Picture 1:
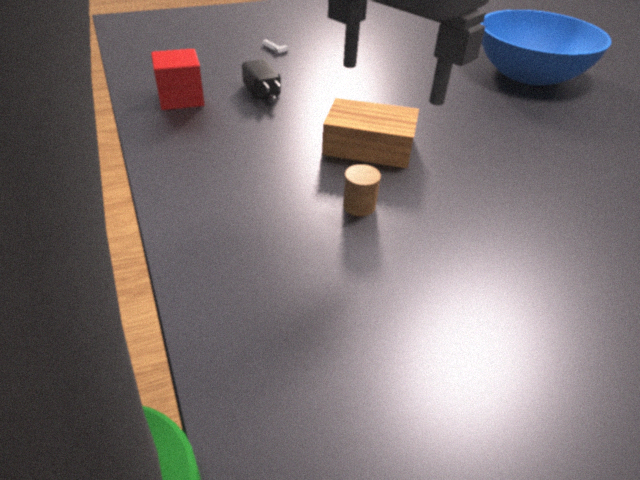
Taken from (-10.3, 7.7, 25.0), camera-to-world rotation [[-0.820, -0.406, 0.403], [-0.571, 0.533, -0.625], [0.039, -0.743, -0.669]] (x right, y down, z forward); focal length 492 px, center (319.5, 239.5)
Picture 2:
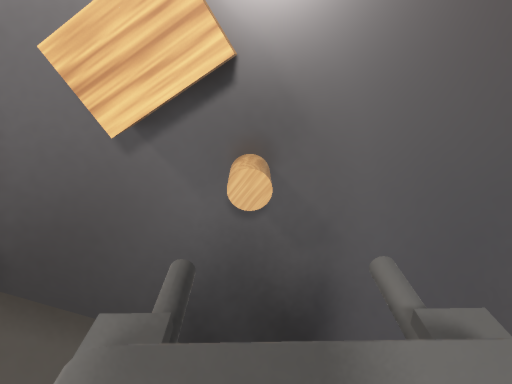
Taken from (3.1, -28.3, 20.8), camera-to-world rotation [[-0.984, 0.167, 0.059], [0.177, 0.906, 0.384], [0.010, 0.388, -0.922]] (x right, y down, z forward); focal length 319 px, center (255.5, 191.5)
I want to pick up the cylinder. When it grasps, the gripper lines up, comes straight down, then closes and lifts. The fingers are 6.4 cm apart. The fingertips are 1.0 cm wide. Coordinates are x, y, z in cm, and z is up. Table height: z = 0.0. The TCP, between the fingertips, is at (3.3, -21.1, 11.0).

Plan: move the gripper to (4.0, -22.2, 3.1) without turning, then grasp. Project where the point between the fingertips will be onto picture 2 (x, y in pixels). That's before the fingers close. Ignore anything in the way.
(255, 171)

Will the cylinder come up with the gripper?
No.
